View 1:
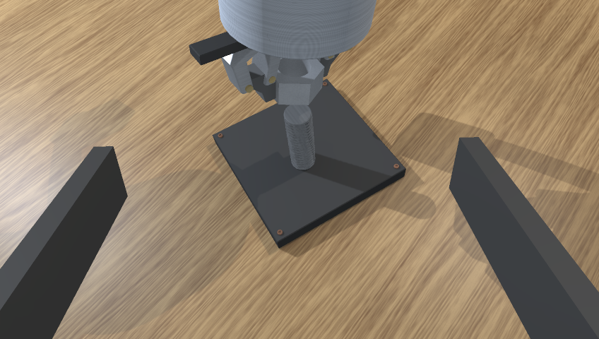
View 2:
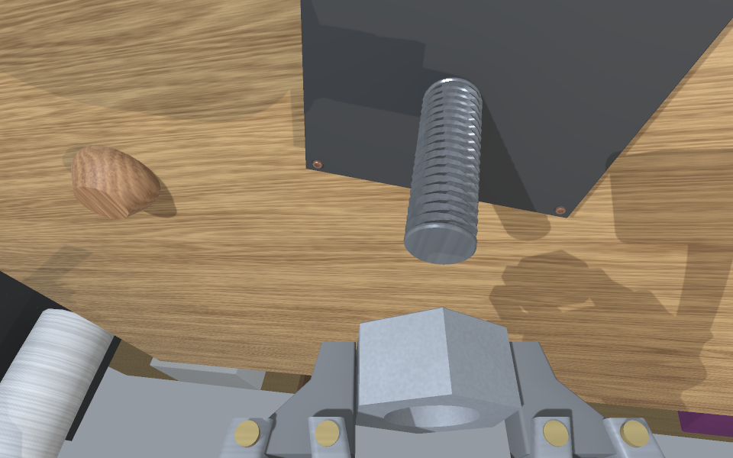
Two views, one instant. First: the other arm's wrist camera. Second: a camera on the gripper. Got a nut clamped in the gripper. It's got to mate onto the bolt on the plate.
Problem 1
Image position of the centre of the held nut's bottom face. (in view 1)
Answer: (292, 87)
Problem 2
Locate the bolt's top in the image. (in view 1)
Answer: (297, 112)
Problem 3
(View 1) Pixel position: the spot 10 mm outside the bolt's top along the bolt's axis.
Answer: (296, 103)
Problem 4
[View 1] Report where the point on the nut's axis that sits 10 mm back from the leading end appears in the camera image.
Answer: (293, 75)
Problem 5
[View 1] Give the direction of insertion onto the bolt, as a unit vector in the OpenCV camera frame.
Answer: [0.07, 0.53, 0.85]
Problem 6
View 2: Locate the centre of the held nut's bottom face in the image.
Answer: (426, 339)
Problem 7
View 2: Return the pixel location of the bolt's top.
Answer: (439, 247)
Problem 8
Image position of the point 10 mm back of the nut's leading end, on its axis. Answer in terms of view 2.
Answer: (429, 383)
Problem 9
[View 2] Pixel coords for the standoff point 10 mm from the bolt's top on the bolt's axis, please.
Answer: (436, 280)
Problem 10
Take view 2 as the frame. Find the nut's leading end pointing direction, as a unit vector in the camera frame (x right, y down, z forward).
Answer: [0.00, -0.82, 0.57]
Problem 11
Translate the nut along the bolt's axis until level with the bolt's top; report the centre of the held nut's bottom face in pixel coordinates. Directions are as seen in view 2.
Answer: (435, 246)
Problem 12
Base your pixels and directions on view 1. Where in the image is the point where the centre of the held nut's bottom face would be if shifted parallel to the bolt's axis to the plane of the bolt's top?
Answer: (296, 113)
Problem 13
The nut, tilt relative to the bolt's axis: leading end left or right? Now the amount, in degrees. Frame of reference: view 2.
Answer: 9° left
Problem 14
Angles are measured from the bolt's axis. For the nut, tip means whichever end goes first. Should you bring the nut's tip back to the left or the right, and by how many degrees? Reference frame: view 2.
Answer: The right, 9°
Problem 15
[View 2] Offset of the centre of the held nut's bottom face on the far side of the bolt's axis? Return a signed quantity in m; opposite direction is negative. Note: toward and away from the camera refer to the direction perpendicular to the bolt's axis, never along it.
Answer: 0.000
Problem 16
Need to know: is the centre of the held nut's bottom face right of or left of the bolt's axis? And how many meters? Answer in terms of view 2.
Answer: 0.001 m left
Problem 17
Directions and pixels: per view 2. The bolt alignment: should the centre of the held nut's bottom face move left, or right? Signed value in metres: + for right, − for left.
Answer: 0.001
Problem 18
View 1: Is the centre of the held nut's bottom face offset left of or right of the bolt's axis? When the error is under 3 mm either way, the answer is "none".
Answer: none
